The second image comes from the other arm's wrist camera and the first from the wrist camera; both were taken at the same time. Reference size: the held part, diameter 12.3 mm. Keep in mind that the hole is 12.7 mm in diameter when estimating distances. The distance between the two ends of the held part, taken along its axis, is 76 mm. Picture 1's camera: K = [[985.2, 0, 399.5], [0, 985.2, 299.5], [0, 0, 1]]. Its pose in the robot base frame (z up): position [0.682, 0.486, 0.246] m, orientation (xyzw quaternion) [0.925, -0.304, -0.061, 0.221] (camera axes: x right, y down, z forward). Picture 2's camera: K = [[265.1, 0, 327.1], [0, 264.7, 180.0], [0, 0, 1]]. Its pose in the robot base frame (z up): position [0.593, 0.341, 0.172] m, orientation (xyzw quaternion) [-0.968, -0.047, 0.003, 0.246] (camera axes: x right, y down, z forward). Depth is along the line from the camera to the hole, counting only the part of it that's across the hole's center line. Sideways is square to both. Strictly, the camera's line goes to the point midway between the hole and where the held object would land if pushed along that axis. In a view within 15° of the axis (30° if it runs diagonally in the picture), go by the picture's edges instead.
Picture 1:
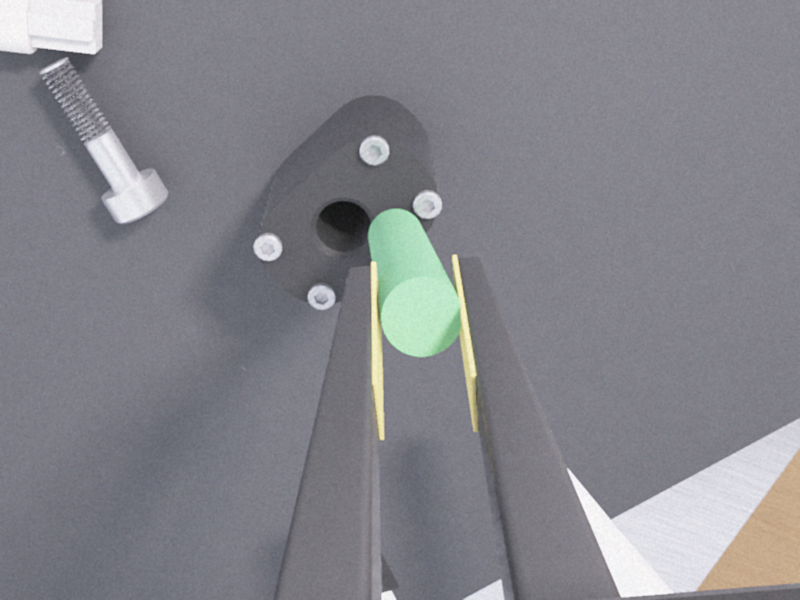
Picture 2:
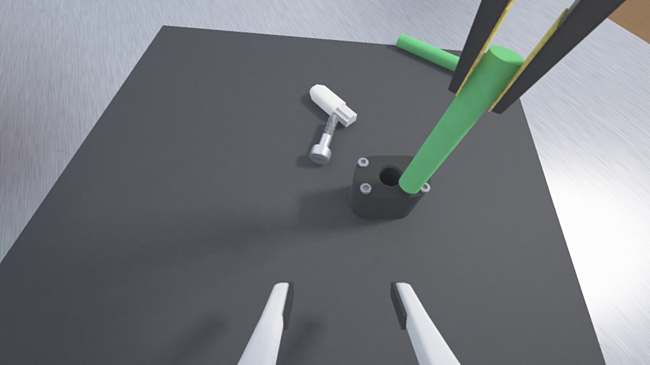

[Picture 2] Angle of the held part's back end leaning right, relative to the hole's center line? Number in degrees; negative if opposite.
+4
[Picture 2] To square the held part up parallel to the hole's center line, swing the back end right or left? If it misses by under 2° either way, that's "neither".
Left
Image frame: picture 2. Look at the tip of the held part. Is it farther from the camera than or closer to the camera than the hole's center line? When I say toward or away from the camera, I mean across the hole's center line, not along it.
Closer
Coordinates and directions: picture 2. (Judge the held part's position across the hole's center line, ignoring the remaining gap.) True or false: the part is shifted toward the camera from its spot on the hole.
True
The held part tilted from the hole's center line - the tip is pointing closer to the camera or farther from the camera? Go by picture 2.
Closer
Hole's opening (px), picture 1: (343, 228)
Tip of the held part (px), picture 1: (395, 236)
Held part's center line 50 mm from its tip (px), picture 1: (410, 281)
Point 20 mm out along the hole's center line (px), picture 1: (340, 264)
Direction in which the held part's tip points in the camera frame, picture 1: [-0.06, -0.22, 0.97]
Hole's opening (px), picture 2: (390, 175)
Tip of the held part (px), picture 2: (409, 184)
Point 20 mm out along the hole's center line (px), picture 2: (399, 157)
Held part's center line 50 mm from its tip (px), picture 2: (461, 114)
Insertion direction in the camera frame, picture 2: [-0.02, 0.48, 0.88]
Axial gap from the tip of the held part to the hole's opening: 4.2 mm
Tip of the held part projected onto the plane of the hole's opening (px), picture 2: (407, 187)
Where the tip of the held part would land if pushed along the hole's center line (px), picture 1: (395, 229)
